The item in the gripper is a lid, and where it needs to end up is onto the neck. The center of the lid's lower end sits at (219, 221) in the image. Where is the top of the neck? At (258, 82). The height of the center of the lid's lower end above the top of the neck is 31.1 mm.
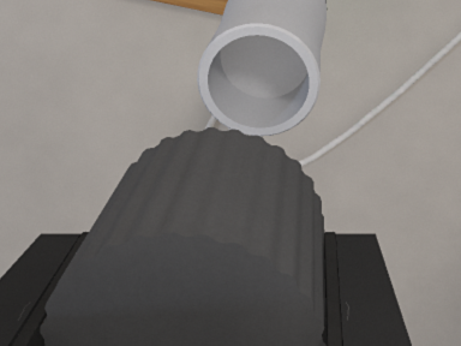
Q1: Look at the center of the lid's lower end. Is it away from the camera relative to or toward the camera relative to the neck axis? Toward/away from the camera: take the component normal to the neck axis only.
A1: Away
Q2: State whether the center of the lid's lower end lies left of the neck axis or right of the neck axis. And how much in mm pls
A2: 0.3 mm left
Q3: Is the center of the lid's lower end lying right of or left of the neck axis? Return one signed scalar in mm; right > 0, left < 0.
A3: -0.3
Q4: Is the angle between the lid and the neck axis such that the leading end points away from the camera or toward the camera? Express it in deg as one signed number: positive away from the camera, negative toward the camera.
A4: 1
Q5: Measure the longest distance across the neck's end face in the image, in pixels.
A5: 119
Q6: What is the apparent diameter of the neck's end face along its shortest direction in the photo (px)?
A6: 108
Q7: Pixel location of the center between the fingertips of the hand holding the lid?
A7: (211, 266)
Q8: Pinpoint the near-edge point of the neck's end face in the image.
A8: (273, 28)
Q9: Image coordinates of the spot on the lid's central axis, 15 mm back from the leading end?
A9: (198, 300)
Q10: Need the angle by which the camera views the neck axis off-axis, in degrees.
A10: 28
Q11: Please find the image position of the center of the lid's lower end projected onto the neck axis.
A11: (235, 169)
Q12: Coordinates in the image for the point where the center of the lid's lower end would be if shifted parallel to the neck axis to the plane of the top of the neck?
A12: (246, 122)
